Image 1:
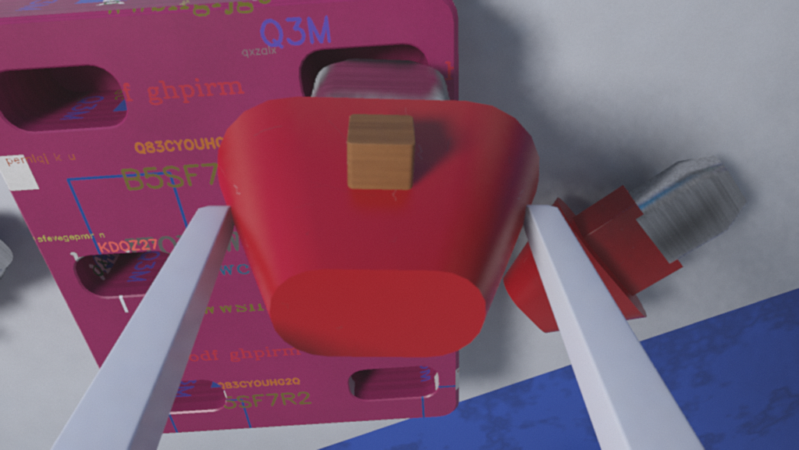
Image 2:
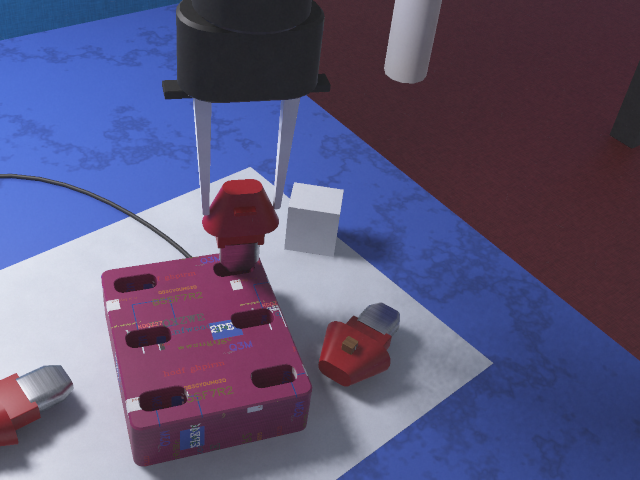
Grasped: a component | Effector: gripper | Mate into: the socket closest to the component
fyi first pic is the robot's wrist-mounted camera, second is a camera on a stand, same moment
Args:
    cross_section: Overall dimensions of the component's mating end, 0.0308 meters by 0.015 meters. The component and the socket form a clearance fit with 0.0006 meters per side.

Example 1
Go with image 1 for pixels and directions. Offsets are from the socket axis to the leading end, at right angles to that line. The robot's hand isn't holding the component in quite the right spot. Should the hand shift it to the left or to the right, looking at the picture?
It should shift it to the left.

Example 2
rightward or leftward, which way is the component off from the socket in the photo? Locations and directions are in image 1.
rightward

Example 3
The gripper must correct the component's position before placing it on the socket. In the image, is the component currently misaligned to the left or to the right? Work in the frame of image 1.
To the right

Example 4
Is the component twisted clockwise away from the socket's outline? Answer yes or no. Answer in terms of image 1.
Yes

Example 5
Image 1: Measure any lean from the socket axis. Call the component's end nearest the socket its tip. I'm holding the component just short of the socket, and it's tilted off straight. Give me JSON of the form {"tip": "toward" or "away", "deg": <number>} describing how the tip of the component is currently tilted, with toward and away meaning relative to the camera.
{"tip": "toward", "deg": 2}
